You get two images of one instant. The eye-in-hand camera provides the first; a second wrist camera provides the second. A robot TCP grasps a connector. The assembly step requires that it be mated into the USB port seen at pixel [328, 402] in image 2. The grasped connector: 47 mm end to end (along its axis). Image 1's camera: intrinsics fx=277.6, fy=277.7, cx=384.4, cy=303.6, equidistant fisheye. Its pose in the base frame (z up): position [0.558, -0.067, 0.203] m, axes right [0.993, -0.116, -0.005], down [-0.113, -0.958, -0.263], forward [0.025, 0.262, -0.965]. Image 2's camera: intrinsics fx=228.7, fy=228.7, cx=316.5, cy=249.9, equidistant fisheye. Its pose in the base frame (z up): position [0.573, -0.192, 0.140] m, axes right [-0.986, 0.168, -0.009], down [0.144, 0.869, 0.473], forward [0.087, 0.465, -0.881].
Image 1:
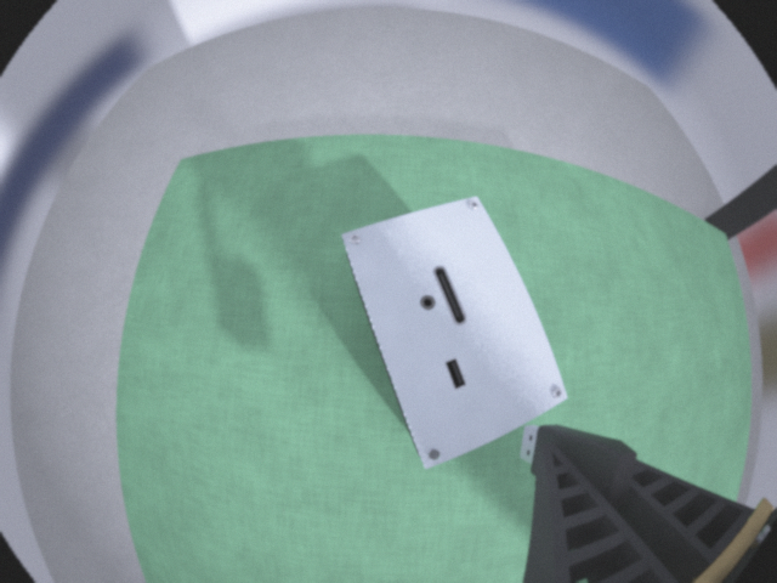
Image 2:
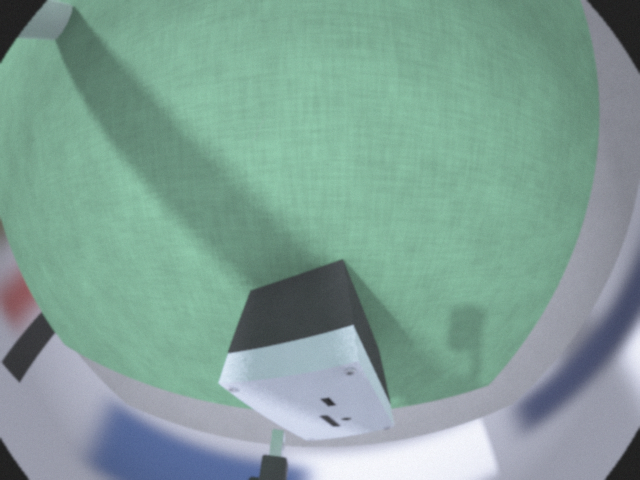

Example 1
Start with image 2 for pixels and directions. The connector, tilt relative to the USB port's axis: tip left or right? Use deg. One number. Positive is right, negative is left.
1

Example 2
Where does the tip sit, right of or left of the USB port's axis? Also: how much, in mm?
22.5 mm left

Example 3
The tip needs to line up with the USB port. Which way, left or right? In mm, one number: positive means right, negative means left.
22.5

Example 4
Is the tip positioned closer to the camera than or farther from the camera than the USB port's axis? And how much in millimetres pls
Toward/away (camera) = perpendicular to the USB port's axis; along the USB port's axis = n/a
24.7 mm closer

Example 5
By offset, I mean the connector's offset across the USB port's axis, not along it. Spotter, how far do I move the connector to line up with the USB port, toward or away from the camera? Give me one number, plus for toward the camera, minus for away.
-24.7 mm

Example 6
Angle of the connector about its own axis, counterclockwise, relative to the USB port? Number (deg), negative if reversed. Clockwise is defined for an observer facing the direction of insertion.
-26

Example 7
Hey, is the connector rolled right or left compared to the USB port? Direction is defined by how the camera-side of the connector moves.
Right

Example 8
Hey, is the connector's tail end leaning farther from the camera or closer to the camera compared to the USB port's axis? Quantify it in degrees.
2° closer
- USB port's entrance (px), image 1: [455, 373]
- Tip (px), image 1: [527, 441]
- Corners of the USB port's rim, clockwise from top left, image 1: [445, 362], [455, 358], [465, 384], [455, 388]
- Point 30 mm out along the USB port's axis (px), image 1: [477, 371]
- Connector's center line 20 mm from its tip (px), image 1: [558, 455]
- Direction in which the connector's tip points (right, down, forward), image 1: [0.00, 0.23, 0.97]
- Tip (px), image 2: [279, 433]
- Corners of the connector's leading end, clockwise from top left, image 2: [272, 428], [284, 429], [285, 438], [274, 436]
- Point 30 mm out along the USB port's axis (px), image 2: [329, 452]
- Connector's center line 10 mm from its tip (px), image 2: [276, 455]
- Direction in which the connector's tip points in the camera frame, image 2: [0.02, -0.44, 0.90]
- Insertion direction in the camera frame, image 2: [0.01, -0.47, 0.88]
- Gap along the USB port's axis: 27.4 mm
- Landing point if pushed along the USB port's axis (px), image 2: [285, 380]
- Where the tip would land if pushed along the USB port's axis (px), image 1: [498, 429]

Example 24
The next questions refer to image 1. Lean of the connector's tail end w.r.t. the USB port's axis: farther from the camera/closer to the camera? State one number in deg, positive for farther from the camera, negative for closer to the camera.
1

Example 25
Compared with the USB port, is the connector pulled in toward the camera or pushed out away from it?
Pushed out

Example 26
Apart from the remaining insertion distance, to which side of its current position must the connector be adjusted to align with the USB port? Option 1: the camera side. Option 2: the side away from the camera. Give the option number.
1

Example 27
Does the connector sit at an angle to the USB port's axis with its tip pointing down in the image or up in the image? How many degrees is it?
2° up
